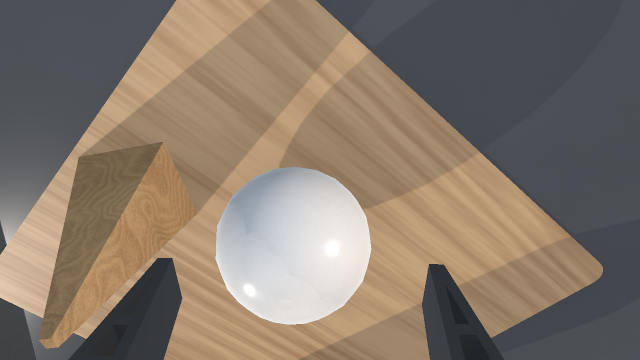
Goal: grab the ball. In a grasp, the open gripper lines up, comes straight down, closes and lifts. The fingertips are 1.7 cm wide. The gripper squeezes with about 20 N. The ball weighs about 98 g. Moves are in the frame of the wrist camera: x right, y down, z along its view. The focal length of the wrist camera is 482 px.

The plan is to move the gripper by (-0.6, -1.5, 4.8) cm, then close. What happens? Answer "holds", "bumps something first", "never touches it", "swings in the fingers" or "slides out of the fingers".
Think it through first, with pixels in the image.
Open fingertips: (197, 214) and (381, 218)
Their height above the table: 4.7 cm
Way in: clear.
The fingers overlap it by 1.5 cm from their tips.
They meet a corner or a slope.
That's too steep for friction to hold.
Answer: slides out of the fingers
